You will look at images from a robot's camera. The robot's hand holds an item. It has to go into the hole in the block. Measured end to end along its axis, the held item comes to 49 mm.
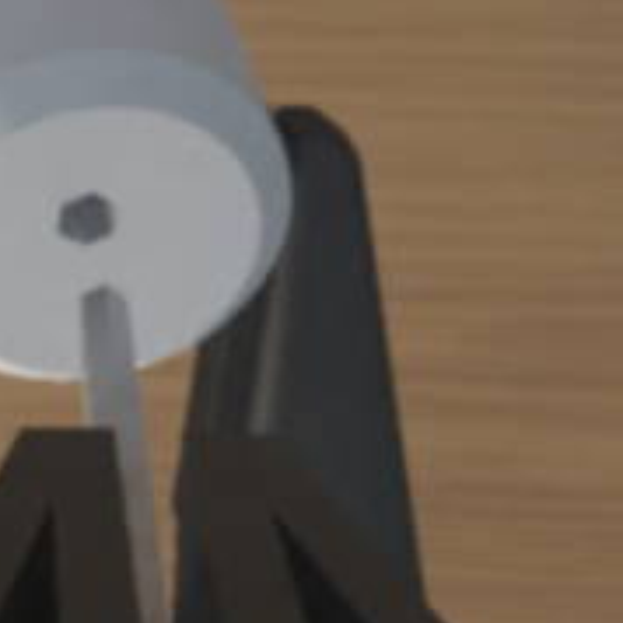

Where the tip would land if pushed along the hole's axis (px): (86, 244)

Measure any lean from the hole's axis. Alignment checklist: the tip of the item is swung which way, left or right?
right

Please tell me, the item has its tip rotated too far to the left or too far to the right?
Too far to the right.

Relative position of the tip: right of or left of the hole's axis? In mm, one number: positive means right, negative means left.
-0.4

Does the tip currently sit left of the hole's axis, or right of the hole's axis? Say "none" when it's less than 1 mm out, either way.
none
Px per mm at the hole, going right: 17.4
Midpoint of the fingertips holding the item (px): (138, 617)

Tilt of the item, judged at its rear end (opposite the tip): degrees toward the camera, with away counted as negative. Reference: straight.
20°
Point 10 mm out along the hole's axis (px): (117, 332)
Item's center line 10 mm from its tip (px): (109, 378)

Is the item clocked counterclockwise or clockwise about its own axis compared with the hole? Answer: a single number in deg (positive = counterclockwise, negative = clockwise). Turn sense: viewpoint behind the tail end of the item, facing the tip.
+2
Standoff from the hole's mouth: 5.7 mm
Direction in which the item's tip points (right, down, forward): [0.00, -0.23, 0.97]

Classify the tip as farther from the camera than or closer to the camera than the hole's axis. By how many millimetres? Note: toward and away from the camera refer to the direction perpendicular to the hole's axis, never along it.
1.8 mm farther

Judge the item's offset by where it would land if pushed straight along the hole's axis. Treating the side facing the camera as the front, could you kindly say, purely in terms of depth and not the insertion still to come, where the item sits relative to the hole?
Behind it
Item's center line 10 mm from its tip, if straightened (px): (134, 430)
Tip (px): (102, 307)
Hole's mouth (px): (88, 219)
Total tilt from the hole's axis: 20°
